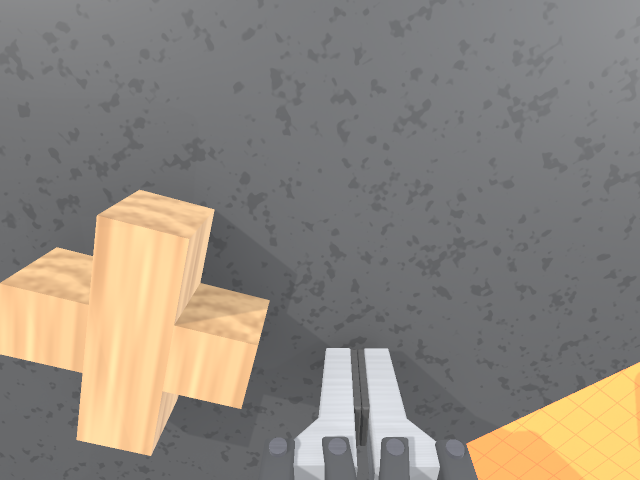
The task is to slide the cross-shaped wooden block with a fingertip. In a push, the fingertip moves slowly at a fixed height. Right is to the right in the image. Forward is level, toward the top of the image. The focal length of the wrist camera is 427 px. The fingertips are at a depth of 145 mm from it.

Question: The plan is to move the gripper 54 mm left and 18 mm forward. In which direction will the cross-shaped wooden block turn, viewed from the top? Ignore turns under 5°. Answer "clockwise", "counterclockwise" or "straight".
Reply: straight

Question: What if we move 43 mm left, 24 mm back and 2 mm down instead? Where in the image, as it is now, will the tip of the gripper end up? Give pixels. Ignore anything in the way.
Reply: (235, 415)
